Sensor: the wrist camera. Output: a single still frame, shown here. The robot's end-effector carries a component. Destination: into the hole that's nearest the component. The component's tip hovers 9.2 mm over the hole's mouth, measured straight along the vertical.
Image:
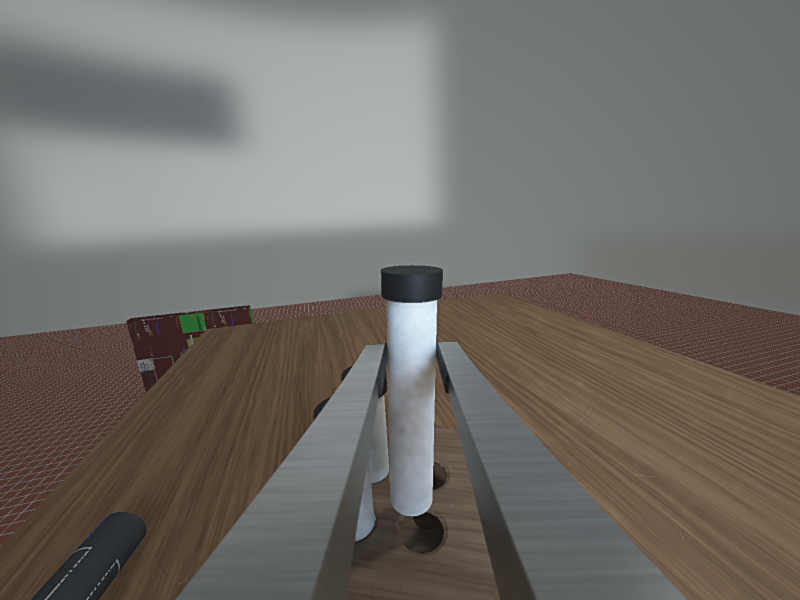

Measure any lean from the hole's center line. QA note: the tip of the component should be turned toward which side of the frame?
Right
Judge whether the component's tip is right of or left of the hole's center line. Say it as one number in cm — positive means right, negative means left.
-0.32
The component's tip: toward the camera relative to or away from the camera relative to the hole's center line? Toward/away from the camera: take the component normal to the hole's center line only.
away
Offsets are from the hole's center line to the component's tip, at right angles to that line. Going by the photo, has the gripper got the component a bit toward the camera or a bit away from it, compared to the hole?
A bit away from the camera, 4.4 mm.
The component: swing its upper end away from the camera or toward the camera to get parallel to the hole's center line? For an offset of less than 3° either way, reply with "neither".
neither
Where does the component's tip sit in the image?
[411, 498]
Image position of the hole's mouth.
[421, 528]
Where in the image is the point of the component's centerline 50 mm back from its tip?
[411, 380]
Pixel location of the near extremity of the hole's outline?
[422, 551]
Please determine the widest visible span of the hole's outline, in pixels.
45 px
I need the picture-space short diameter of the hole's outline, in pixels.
43 px
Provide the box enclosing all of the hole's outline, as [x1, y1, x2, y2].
[398, 508, 443, 551]
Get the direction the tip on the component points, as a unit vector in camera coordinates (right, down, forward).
[0.01, 0.97, 0.25]
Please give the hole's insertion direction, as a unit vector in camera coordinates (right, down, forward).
[0.05, 0.97, 0.25]
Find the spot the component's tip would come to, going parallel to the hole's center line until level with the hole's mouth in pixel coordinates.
[412, 517]
